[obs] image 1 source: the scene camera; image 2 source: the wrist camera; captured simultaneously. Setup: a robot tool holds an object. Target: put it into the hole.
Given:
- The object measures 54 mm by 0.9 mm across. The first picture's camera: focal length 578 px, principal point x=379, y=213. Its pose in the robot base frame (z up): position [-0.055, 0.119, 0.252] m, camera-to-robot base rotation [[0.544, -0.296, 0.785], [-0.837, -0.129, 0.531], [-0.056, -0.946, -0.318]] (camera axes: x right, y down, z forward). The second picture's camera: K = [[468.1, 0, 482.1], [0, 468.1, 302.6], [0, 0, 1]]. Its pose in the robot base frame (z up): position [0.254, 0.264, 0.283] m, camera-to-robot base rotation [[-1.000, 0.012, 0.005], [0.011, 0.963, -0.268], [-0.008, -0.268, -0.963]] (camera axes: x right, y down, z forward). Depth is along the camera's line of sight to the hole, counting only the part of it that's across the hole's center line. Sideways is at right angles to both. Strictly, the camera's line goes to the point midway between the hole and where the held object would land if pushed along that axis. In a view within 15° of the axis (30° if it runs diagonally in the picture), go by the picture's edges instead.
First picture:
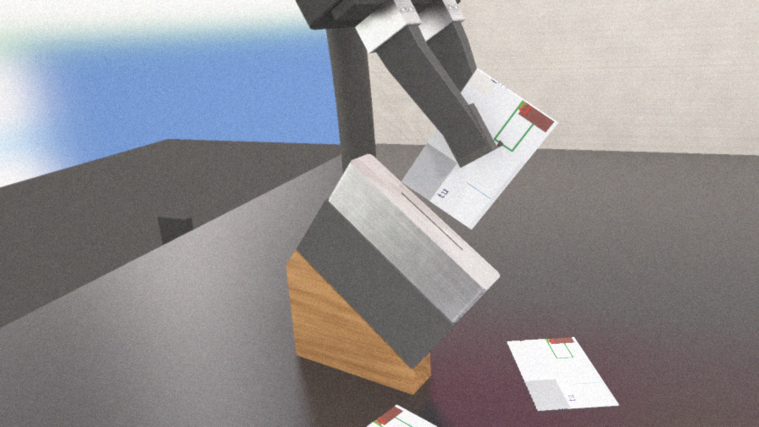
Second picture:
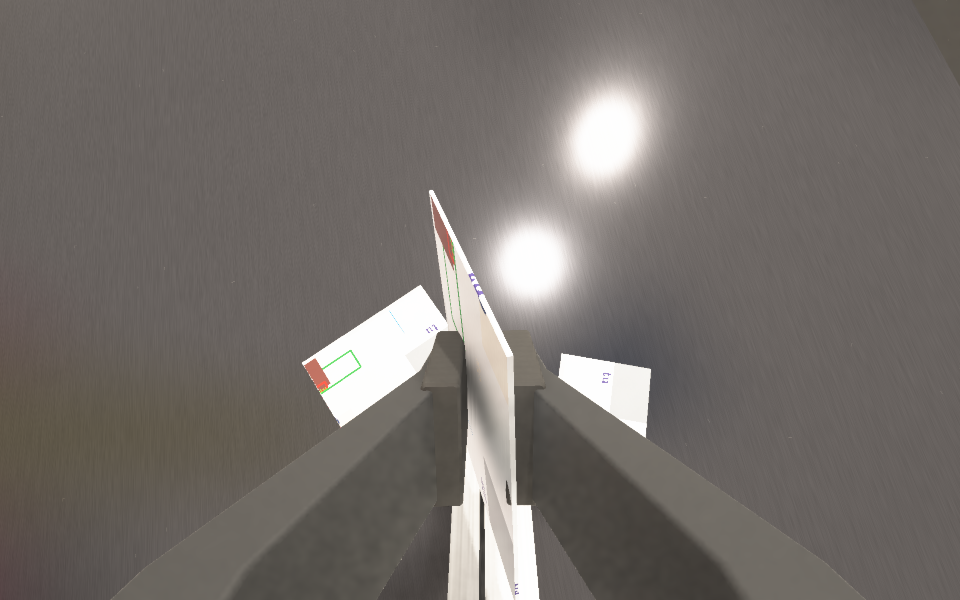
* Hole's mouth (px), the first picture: x=431, y=220
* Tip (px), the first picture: x=436, y=205
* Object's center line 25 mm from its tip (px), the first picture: x=457, y=176
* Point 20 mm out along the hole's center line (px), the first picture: x=447, y=199
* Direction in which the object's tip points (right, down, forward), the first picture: [-0.47, 0.70, 0.53]
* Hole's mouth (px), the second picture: x=481, y=515
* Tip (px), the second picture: x=486, y=504
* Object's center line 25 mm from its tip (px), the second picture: x=481, y=454
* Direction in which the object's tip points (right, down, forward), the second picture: [0.06, 0.78, 0.62]
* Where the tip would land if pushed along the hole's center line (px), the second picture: x=486, y=525
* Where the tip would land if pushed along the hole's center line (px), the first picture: x=426, y=218

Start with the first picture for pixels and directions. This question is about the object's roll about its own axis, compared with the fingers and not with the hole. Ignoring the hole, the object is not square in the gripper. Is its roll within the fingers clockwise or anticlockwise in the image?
Anticlockwise

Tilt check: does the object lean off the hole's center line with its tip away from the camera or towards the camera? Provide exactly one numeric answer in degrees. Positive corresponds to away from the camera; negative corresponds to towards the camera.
-2.7

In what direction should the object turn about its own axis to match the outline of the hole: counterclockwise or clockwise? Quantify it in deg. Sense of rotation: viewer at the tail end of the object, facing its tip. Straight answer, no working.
15.8 degrees clockwise

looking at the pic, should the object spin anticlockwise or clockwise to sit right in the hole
clockwise

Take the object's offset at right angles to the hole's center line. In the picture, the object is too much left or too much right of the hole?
Too much left

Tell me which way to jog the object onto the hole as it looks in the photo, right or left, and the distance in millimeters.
Right, 3.5 millimeters

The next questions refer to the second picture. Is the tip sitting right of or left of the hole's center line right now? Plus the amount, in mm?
1.3 mm right
